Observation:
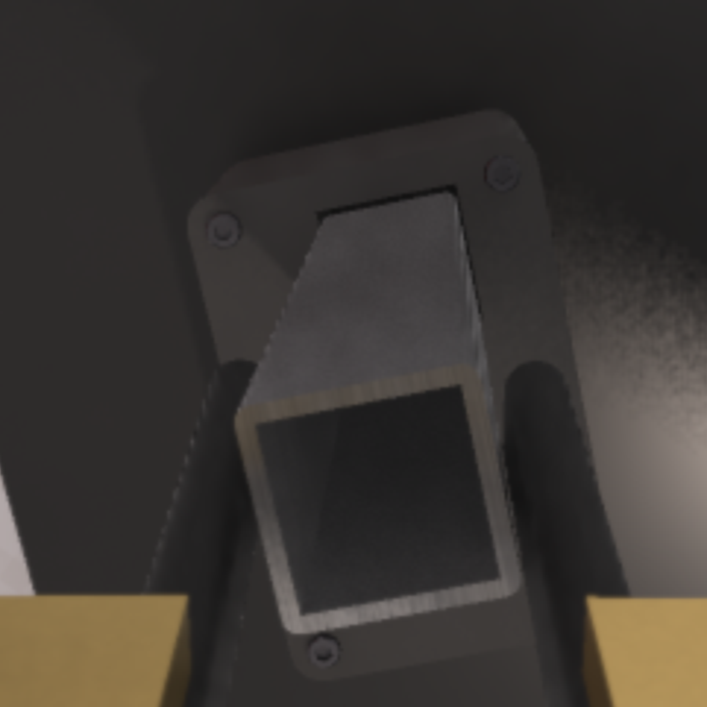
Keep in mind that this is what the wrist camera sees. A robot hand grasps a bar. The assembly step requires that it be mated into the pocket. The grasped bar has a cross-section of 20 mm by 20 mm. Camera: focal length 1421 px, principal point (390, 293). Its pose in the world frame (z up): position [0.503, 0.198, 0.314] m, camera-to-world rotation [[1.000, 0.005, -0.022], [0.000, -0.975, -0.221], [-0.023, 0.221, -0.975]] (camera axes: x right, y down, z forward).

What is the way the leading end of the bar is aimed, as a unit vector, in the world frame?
[0.00, -0.01, -1.00]
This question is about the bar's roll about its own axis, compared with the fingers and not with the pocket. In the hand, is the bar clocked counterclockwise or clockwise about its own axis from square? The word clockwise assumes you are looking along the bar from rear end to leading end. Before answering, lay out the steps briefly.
Across its leading end, its midline runs from (334, 283) to (467, 256)
Square in the fingers, that would run from (332, 269) to (468, 270)
So it's rolled about 12° counterclockwise
Answer: Counterclockwise
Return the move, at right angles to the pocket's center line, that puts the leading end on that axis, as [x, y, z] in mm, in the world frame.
[-0.1, 0.0, 0.0]
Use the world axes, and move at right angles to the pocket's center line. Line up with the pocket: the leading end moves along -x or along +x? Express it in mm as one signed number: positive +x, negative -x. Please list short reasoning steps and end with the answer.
Move right ≈ -0.1 mm, along [1.00, 0.00, 0.00]
Move down in the image ≈ 0.0 mm, along [0.00, -1.00, 0.00]
x: -0.1 × 1.0 + 0.0 × 0.0 = -0.1 mm
Answer: -0.1
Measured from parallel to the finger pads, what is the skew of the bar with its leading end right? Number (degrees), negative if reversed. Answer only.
1
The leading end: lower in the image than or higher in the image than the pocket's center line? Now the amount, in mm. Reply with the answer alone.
0.0 mm
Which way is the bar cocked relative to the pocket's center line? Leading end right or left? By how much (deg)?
0°
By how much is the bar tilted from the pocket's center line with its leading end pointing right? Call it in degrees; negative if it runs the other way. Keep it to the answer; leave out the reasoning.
0
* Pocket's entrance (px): (400, 266)
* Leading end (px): (400, 270)
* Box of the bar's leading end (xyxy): [319, 190, 480, 348]
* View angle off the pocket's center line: 12°
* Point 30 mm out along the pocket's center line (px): (396, 313)
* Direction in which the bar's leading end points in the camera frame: [0.03, -0.21, 0.98]
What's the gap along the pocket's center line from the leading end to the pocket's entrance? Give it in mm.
Can't tell exactly when looking along the axis: probably 0 to 11 mm. A side view would help.
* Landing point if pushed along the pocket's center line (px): (401, 266)
